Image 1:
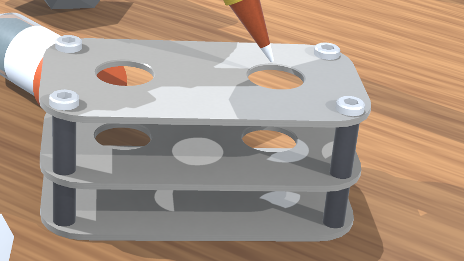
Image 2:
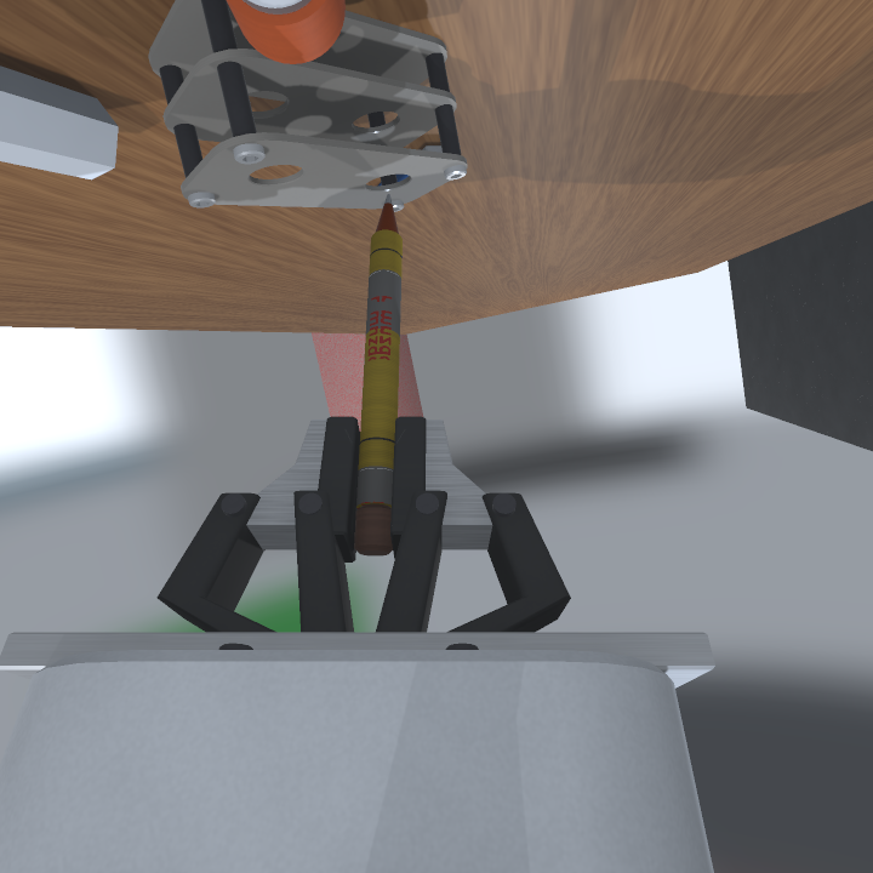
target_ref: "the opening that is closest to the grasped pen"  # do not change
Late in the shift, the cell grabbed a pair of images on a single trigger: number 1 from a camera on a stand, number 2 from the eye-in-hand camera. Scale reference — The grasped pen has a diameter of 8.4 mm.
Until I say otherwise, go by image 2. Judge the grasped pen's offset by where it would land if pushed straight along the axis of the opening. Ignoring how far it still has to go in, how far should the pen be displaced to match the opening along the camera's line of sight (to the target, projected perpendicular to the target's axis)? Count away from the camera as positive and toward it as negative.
+1.1 mm
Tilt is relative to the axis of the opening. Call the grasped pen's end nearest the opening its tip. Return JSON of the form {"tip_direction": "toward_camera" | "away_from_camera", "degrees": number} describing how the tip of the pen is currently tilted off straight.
{"tip_direction": "away_from_camera", "degrees": 30}
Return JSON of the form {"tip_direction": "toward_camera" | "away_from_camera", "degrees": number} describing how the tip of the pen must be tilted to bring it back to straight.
{"tip_direction": "toward_camera", "degrees": 30}
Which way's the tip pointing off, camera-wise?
Away from the camera.
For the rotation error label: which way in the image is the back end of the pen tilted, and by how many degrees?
Left, 10°
